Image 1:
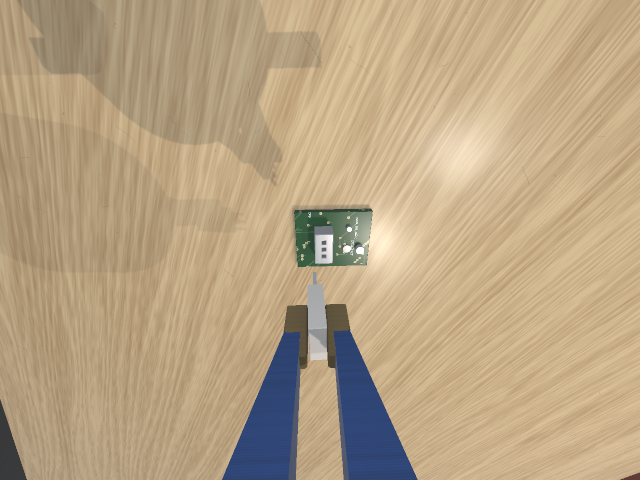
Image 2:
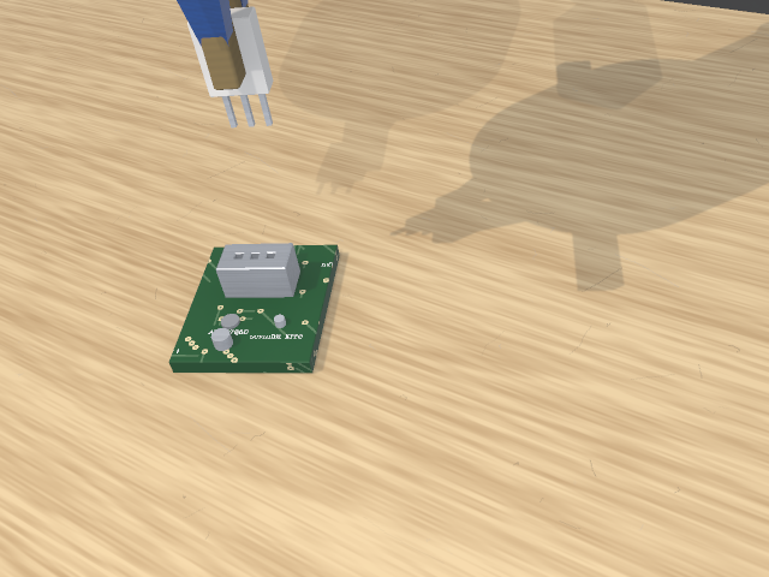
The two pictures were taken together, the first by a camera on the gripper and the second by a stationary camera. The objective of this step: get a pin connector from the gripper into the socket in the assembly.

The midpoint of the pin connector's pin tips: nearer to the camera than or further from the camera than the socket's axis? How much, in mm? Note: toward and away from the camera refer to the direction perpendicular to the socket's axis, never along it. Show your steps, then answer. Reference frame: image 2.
Image 2: leading end at (252, 125), socket at (254, 255)
Image 1: leading end at (314, 282), socket at (324, 249)
Let g be the gap along the axis, d the offset away from image 2's camera, and s the offset to the right in image 2
s ≈ 9.9 mm
In image 2 it looks 34.6 mm out along the axis: 0.78 g + 0.63 d - 0.02 s = 34.6
In image 1 it looks -5.8 mm across the axis (right is positive): -0.95 d - 0.3 s = -5.8
Solving: g = 42.2 mm, d = 3.0 mm
Answer: 3.0 mm further
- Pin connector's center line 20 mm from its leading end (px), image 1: (316, 315)
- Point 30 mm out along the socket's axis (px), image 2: (229, 176)
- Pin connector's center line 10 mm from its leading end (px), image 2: (243, 93)
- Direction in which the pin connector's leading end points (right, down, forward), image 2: [0.13, 0.71, 0.69]
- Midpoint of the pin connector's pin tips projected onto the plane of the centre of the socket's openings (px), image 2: (283, 241)
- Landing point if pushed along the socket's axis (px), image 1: (313, 238)
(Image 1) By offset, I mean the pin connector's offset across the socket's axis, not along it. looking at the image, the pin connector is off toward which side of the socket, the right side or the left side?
the left side
